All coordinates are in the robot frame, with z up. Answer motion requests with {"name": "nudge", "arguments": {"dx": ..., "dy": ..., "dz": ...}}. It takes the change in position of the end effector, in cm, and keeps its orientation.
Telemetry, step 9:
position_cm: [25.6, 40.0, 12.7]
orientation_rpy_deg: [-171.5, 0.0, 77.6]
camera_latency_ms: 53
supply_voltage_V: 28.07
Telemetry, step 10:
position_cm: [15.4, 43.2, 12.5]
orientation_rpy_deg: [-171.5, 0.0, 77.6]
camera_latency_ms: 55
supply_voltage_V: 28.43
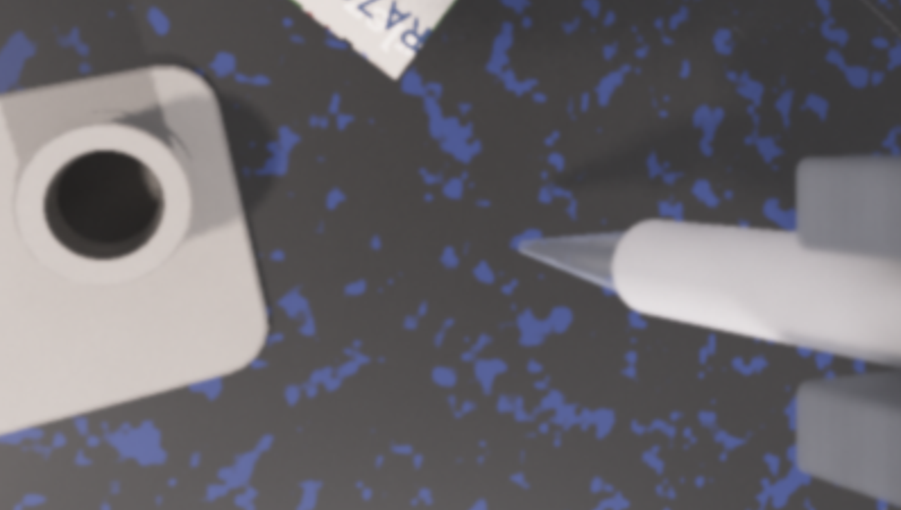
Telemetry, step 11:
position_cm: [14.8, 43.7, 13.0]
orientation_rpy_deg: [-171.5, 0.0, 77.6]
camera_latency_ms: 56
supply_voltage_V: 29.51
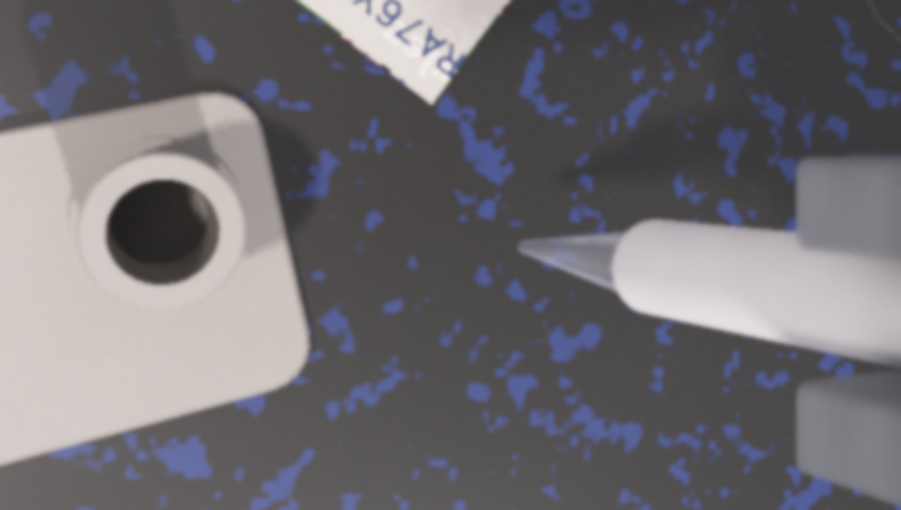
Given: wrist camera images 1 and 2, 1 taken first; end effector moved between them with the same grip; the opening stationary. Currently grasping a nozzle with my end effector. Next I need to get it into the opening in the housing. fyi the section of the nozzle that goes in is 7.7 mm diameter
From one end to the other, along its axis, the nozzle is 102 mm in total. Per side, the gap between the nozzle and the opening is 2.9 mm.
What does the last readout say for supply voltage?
29.51 V
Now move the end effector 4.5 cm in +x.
{"name": "nudge", "arguments": {"dx": 4.5, "dy": 0.0, "dz": 0.0}}
